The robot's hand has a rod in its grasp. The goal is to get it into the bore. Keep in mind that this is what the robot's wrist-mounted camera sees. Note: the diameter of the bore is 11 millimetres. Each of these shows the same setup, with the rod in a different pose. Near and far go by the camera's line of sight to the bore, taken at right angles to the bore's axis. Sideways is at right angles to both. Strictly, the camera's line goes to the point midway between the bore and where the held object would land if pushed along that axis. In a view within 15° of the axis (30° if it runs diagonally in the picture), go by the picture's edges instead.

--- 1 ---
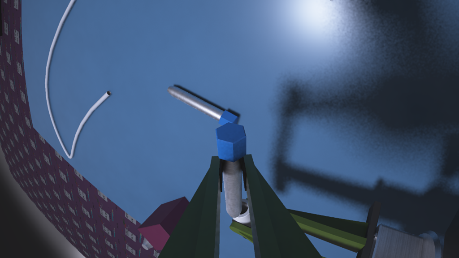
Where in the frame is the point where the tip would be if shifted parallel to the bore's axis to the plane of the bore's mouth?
(235, 214)

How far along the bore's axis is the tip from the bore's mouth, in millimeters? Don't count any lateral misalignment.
1.9 mm

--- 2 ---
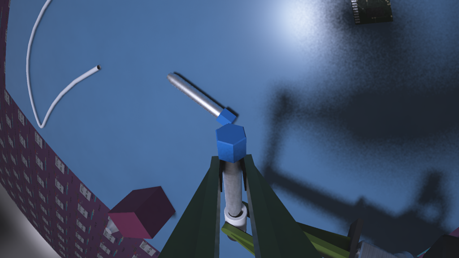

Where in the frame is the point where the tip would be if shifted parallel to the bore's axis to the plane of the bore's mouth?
(234, 213)

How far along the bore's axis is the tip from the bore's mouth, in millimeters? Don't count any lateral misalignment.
1.9 mm

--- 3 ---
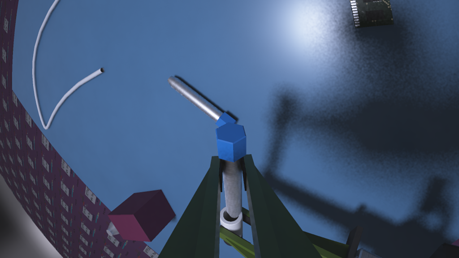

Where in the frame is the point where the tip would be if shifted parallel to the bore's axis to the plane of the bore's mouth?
(234, 214)

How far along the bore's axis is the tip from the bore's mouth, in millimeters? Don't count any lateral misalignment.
1.8 mm

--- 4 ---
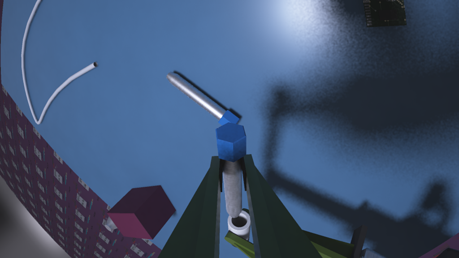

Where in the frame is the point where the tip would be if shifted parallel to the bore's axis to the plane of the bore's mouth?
(234, 214)

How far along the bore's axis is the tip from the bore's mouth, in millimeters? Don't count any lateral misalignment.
1.7 mm

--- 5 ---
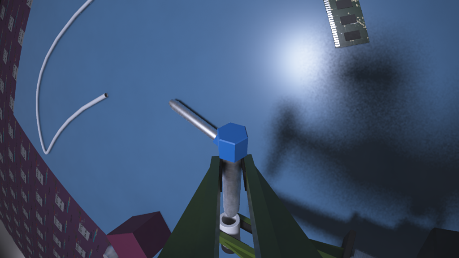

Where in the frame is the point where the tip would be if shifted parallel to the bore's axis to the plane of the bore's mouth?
(232, 223)

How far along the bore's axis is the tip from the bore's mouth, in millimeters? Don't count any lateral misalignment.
12.5 mm

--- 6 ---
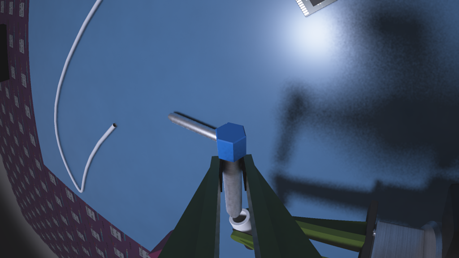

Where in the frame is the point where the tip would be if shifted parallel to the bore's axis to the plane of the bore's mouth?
(239, 223)

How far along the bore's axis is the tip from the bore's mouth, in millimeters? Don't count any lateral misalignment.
12.2 mm
